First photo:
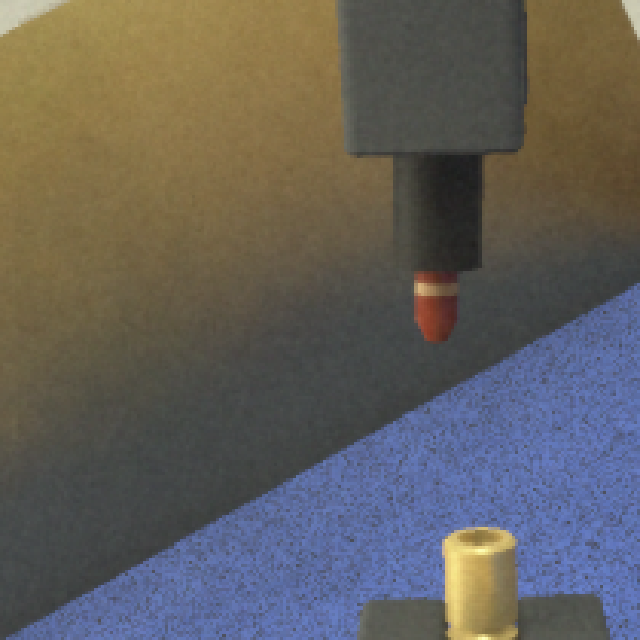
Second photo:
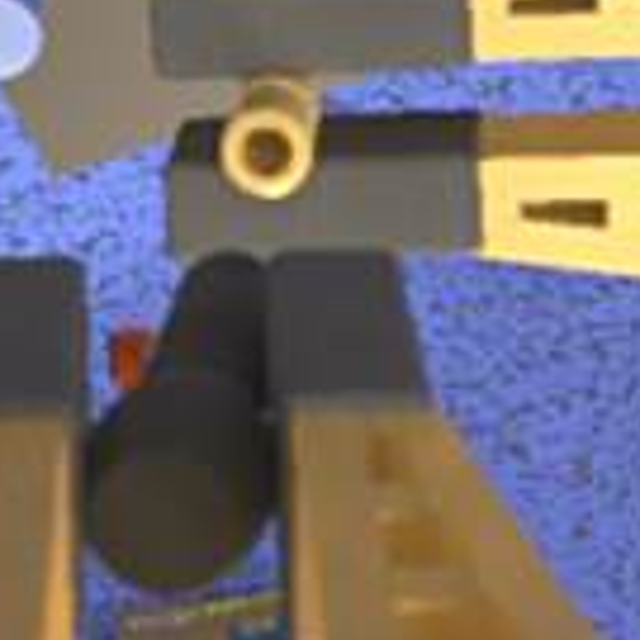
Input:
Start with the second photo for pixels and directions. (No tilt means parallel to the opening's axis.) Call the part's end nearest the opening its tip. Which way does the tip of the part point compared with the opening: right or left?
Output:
Right
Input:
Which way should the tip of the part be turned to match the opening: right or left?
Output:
Left
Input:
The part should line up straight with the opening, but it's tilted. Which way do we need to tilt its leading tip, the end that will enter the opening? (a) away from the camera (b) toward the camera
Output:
b
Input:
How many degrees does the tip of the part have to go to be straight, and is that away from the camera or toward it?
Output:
2°, toward the camera
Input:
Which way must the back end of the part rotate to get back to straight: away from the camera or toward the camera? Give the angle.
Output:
Away from the camera, 2°
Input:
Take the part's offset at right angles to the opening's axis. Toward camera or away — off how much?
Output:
3.6 mm away from the camera.
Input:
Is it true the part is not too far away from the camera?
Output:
No
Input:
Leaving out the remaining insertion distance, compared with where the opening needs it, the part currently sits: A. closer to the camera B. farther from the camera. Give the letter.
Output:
B
